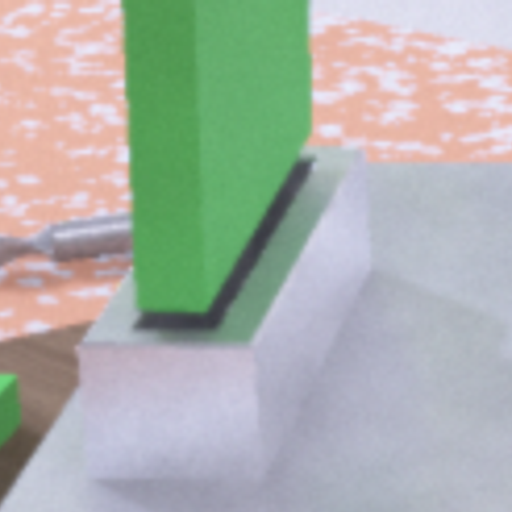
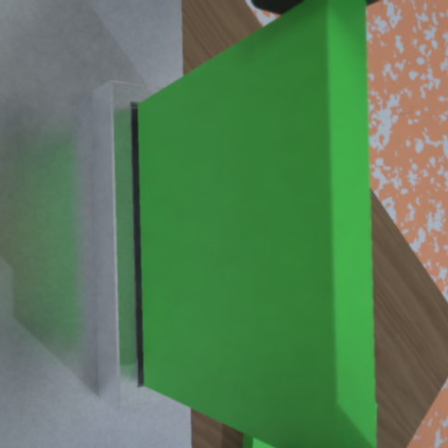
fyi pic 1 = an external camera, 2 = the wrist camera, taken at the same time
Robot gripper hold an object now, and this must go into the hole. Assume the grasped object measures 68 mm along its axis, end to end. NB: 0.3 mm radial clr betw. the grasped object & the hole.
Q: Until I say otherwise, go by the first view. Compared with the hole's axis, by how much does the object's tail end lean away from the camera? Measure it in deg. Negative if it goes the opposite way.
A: -1
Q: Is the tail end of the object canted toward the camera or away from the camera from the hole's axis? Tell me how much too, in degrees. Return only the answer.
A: 1° toward
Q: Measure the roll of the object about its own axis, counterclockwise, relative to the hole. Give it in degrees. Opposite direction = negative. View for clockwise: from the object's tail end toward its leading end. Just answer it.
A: -1
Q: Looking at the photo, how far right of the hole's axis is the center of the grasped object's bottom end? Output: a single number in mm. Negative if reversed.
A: 0.0
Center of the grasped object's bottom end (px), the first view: (229, 216)
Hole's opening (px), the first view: (231, 237)
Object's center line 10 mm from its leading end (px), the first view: (226, 114)
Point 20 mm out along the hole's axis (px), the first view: (217, 31)
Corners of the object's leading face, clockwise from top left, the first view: (250, 130), (313, 133), (206, 314), (135, 310)
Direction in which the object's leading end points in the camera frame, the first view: [-0.02, 0.87, 0.49]
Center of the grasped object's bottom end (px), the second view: (155, 244)
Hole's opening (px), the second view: (151, 244)
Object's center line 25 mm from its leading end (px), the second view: (205, 241)
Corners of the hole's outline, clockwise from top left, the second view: (132, 103), (163, 107), (169, 379), (139, 385)
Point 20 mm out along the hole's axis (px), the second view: (192, 244)
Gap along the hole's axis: 2.1 mm
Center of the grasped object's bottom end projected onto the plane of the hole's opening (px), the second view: (151, 244)
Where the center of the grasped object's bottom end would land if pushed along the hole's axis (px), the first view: (231, 237)
